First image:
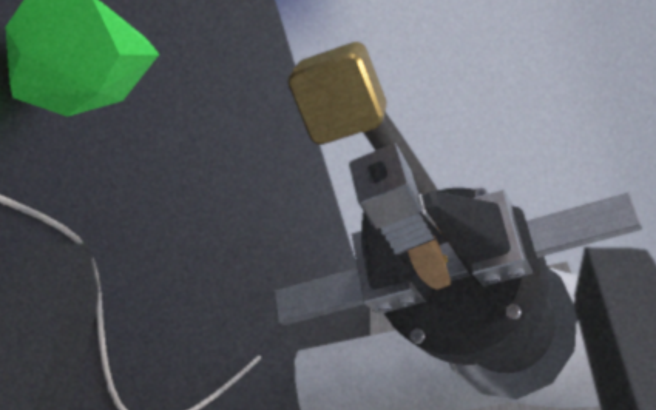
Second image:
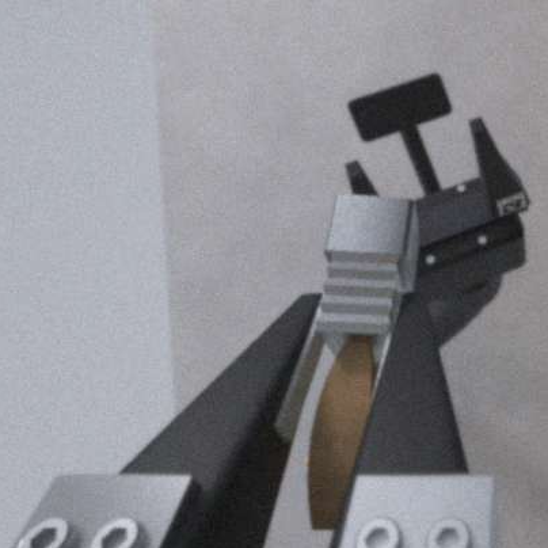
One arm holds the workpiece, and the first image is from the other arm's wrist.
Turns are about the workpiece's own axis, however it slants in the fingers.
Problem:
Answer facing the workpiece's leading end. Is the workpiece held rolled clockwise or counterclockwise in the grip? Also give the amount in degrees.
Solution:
counterclockwise, 7°
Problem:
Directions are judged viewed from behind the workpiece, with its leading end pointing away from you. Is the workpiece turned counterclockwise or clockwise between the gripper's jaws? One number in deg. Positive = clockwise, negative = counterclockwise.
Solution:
7
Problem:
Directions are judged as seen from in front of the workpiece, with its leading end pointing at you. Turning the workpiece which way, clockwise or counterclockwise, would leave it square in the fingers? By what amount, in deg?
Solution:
clockwise, 7°
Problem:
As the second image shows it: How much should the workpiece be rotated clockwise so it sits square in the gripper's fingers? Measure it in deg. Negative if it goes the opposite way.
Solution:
-7
